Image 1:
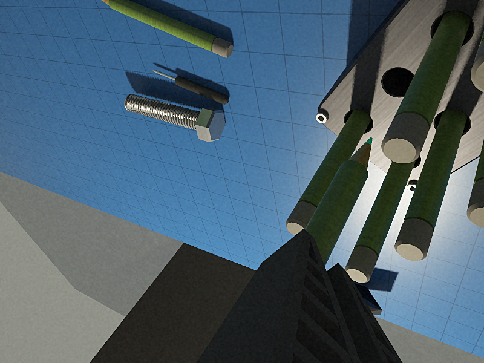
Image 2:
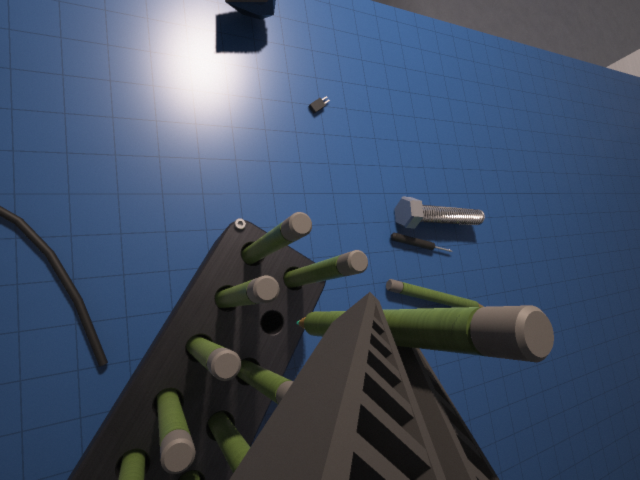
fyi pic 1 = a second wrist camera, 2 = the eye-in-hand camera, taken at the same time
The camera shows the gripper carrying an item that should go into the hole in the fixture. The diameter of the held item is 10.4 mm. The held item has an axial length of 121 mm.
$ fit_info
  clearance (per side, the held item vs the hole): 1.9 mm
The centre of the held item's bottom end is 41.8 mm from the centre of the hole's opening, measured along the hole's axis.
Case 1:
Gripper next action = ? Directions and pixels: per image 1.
It's lined up and straight, so guide it straight in.
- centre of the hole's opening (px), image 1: [398, 82]
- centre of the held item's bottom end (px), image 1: [371, 138]
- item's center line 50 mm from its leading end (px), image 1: [322, 231]
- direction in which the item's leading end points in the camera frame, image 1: [0.49, -0.65, 0.58]
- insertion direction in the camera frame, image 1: [0.49, -0.65, 0.58]
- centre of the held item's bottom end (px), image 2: [297, 322]
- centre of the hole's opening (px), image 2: [272, 322]
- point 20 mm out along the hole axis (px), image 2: [283, 323]
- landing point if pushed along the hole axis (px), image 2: [271, 321]
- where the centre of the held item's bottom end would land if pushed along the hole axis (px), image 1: [399, 84]
